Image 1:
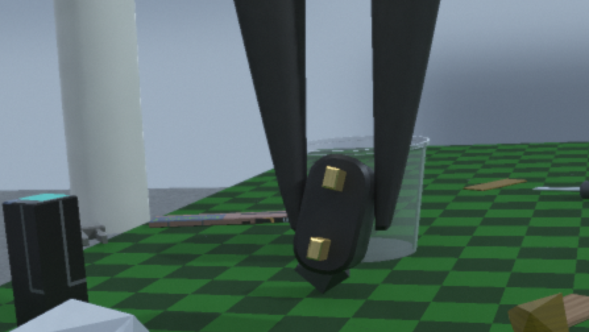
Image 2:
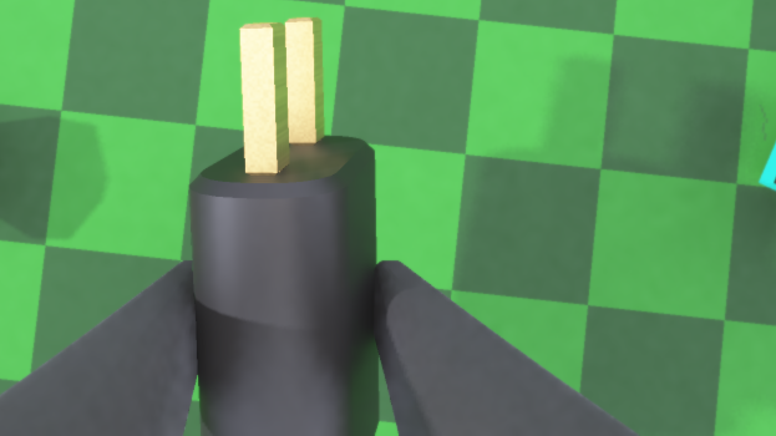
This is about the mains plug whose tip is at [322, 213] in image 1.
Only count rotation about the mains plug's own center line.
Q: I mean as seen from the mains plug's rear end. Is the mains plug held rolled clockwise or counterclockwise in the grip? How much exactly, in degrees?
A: Counterclockwise, 14°

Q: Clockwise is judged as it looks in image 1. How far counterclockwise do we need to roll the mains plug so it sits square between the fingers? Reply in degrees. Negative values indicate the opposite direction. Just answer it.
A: 14

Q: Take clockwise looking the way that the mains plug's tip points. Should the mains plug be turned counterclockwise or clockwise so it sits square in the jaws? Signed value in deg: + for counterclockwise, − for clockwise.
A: -14
